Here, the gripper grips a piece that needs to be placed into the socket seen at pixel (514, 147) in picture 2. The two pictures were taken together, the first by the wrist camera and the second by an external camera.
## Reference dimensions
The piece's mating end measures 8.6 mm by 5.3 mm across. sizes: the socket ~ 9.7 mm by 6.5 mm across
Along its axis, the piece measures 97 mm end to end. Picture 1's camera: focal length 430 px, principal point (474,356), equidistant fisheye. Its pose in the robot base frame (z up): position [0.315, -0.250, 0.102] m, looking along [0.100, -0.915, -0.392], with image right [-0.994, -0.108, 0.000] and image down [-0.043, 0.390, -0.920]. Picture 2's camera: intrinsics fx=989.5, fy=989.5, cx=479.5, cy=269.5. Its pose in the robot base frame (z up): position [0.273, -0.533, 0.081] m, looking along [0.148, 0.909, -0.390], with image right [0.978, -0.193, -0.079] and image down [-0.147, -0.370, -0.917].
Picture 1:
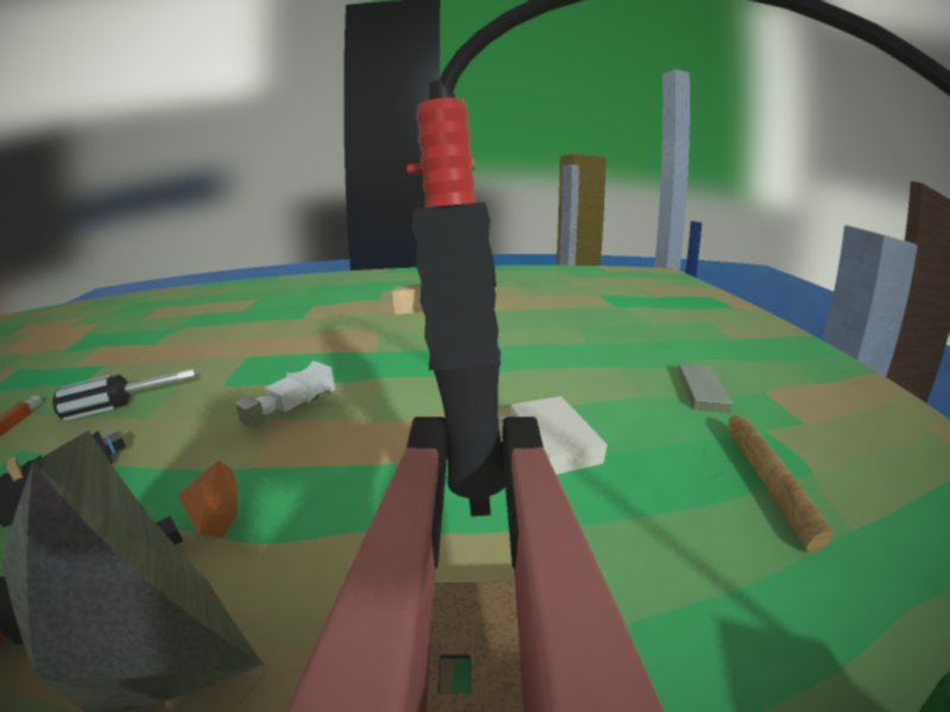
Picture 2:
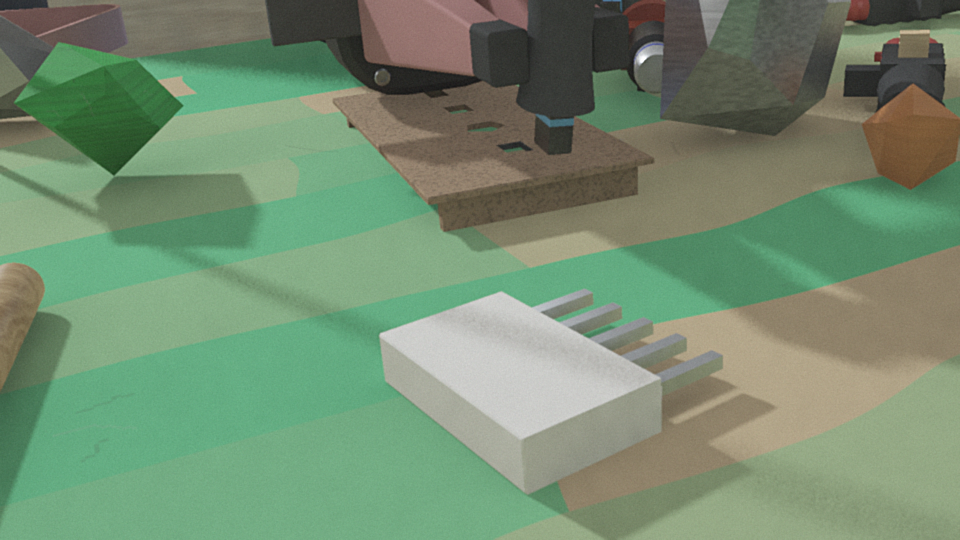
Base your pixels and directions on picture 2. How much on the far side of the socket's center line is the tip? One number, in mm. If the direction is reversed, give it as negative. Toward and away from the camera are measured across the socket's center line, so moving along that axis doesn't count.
-43.2
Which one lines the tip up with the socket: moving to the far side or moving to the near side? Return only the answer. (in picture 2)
Far side
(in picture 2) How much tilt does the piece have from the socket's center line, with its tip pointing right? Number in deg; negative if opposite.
-6.2
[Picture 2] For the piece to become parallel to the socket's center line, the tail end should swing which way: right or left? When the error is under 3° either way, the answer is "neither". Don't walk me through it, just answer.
Left
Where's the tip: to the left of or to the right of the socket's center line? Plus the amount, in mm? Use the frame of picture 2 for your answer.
8.8 mm right
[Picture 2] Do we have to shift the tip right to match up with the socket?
No
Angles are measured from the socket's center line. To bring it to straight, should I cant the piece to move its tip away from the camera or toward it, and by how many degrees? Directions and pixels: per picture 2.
Tip toward the camera, 2.8°
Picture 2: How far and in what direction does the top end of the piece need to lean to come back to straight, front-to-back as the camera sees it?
2.8° away from the camera
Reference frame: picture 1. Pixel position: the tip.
(480,506)
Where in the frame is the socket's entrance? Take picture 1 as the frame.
(454,673)
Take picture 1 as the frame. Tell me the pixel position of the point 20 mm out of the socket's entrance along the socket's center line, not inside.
(451,630)
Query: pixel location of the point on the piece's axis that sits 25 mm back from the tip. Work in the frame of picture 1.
(472,425)
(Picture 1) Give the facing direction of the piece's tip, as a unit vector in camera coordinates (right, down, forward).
[0.09, 0.95, 0.31]
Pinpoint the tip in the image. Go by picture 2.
(552,148)
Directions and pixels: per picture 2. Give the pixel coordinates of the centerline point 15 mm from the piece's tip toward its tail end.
(556,79)
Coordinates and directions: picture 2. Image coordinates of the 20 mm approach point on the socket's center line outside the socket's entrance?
(509,70)
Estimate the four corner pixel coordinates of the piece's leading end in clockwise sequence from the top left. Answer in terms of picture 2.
(534,143), (556,141), (570,153), (548,155)
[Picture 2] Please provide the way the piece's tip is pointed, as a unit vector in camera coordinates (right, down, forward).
[-0.03, 0.90, 0.44]
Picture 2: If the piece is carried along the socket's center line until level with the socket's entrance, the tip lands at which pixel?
(555,200)
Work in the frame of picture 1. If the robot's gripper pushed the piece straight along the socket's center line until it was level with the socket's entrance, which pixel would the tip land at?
(480,535)
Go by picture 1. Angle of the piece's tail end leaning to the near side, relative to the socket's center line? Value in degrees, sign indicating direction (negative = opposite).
-4.8
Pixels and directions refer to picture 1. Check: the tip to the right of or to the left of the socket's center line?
Right
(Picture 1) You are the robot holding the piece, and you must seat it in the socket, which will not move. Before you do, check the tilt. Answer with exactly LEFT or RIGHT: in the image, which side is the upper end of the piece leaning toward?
LEFT
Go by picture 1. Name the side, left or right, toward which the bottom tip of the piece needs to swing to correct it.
left
